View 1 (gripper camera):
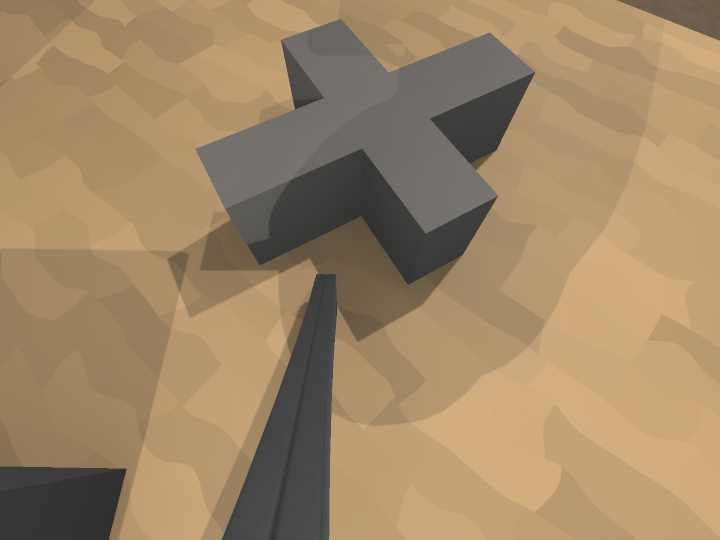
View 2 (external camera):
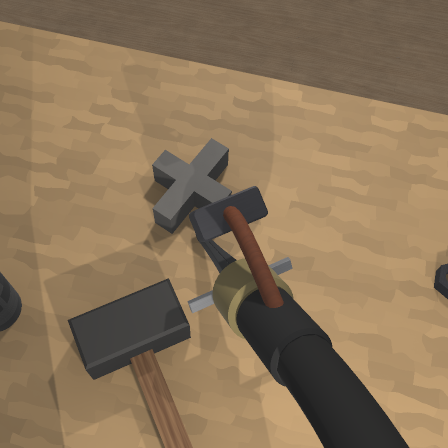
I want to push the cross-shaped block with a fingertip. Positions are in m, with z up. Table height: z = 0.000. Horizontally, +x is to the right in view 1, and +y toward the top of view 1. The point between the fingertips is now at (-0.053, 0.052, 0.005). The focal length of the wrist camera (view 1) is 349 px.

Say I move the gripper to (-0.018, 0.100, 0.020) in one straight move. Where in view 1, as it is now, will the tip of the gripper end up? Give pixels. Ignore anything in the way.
(434, 139)

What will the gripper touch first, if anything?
The cross-shaped block
